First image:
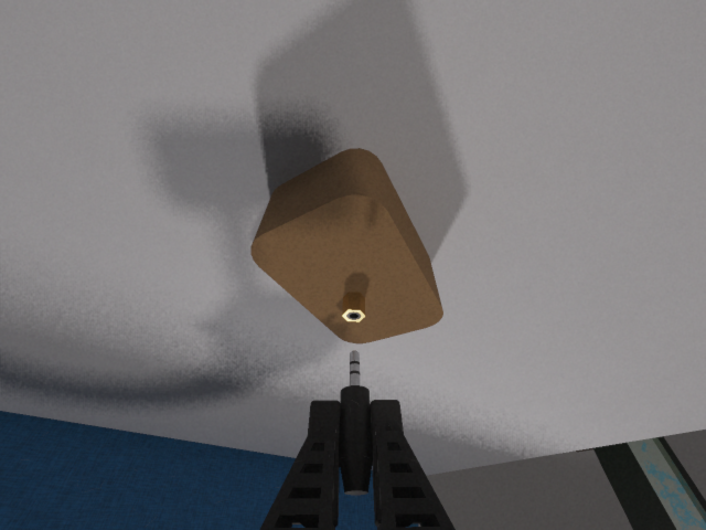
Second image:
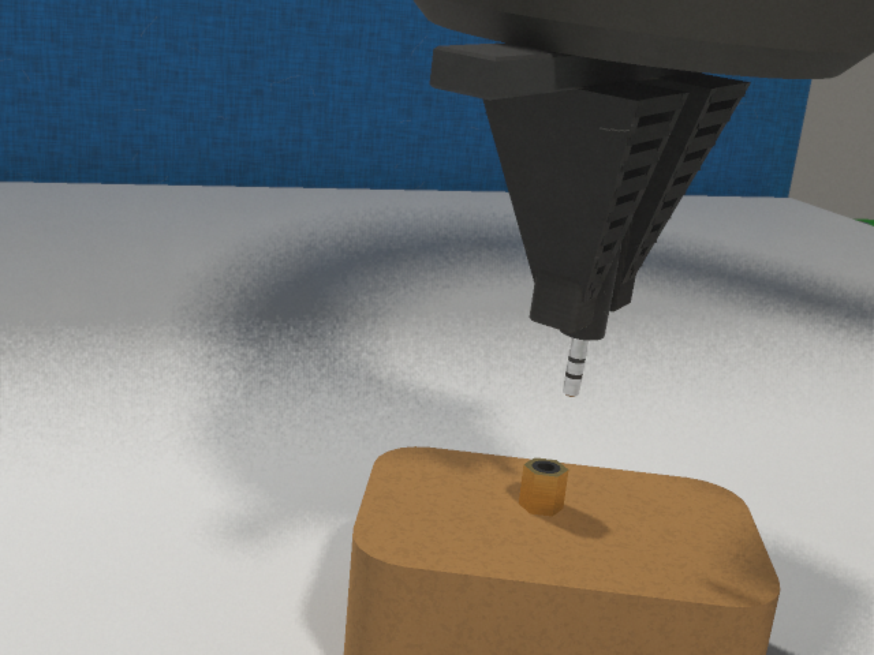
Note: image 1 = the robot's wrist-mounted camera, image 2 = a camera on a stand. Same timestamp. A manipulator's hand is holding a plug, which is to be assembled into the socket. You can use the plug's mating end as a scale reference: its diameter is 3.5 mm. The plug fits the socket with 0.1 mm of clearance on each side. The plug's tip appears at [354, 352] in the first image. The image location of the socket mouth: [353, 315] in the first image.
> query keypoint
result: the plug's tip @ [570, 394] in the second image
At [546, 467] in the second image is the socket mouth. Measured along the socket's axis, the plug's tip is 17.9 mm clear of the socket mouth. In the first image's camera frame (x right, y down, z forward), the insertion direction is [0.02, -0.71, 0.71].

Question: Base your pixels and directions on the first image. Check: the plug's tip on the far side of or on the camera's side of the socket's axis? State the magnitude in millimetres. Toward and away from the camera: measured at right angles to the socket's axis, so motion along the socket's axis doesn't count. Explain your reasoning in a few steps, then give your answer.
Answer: The first image: leading end at [354, 352], socket at [353, 315]
The second image: leading end at [570, 394], socket at [546, 467]
Let g be the gap along the axis, d the offset away from the first image's camera, and s the offset to the right in the first image
s ≈ 0.5 mm
In the first image it looks 12.9 mm out along the axis: 0.83 g + 0.56 d = 12.9
In the second image it looks 2.9 mm across the axis (right is positive): -0.91 d - 0.42 s = 2.9
Solving: g = 17.8 mm, d = -3.4 mm
Final answer: camera's side, 3.4 mm
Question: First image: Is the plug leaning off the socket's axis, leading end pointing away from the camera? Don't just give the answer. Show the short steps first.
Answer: Leading end at [354, 352]
30 mm back along its center line: [355, 448]
If it were straight, that would be at [353, 450]
The difference has a component of 1.1 px towards the camera
At about 0.82 px/mm, that's 1.1 / 0.82 = 1.3 mm
Its back end leans asin(1.3 / 30) = 2° that way, so its leading end points away from the camera
Final answer: yes
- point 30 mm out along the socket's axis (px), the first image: [352, 390]
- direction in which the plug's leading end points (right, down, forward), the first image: [0.00, -0.68, 0.74]
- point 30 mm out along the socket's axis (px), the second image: [564, 334]
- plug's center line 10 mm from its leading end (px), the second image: [578, 350]
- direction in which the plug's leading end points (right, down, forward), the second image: [-0.12, 0.93, 0.36]
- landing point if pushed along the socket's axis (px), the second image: [559, 472]
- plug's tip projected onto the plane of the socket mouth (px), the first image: [354, 311]
